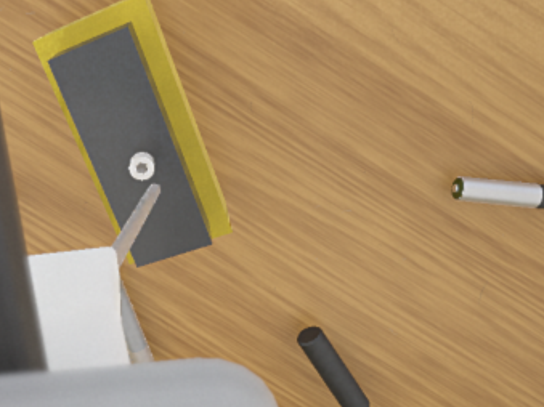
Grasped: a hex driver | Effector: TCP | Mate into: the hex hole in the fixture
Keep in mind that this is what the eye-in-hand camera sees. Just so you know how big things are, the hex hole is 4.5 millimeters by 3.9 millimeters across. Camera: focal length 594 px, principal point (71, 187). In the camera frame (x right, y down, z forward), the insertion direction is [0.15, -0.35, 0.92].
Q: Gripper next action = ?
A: Tilt the hex driver's rear end 7.9 deg right and 4.7 deg farther from the camera, pivoting on its leading end. Turn it 6.1 deg counterclockwise, as seen from its rear end. Shift the hex driver 5.2 mm left and 2.5 mm closer to the camera. Then slide it straight in.
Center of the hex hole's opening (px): (141, 168)
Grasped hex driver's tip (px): (154, 189)
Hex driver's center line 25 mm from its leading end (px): (142, 210)
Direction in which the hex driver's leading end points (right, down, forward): [0.28, -0.26, 0.92]
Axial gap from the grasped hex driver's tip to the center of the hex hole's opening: 13.2 mm
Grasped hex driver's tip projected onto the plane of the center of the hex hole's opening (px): (155, 176)
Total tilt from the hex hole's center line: 9.2 deg
